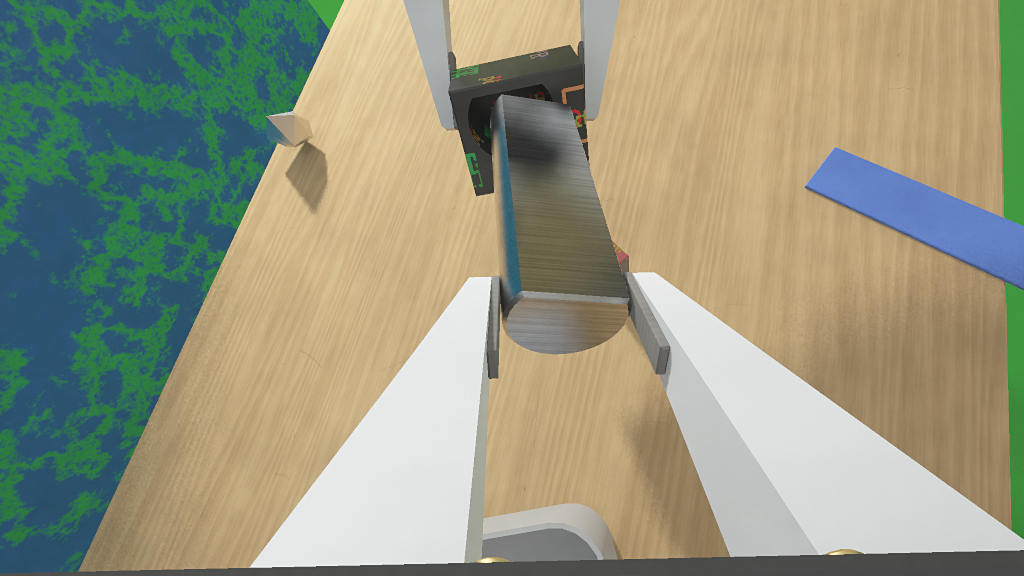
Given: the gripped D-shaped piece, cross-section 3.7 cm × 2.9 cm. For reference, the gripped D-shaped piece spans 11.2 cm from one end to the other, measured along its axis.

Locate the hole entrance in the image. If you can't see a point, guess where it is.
x=511, y=118
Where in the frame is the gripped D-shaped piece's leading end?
x=530, y=120
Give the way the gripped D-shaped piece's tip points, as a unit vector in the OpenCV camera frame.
[-0.06, -0.76, 0.65]
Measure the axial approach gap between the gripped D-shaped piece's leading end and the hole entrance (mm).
11 mm
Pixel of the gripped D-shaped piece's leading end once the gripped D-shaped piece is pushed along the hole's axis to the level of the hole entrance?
x=529, y=112
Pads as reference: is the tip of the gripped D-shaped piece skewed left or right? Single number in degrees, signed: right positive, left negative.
-2.7
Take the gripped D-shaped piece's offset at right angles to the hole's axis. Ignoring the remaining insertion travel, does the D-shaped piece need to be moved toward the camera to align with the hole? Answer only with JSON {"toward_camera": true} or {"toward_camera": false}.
{"toward_camera": false}
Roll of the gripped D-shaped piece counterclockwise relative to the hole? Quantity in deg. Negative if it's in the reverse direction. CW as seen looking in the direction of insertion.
-20.2
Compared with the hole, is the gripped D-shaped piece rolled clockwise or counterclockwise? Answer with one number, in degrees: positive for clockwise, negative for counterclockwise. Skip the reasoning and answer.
20.2
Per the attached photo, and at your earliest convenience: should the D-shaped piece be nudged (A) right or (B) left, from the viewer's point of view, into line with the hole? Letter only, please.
B
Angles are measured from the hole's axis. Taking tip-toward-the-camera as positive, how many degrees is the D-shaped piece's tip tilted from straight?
8.8 degrees
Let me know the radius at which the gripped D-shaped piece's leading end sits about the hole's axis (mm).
9 mm
